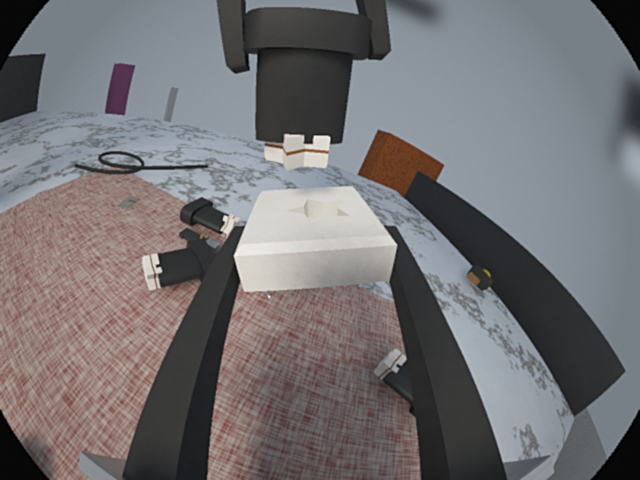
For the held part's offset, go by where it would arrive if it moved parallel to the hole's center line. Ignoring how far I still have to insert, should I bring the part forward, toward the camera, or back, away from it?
I should bring it forward.
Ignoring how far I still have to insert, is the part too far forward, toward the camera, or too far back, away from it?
It's too far back.
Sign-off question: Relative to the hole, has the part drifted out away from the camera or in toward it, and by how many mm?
Out away from the camera, 6.2 mm
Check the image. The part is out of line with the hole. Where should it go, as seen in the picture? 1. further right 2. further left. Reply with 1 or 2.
1
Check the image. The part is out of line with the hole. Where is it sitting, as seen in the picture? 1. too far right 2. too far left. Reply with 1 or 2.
2
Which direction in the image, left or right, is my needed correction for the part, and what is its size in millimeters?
Right, 7.3 mm
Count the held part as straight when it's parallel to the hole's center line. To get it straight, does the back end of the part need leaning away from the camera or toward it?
Away from the camera
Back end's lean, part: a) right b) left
a
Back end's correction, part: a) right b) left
b
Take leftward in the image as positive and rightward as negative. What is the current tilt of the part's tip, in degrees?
6°
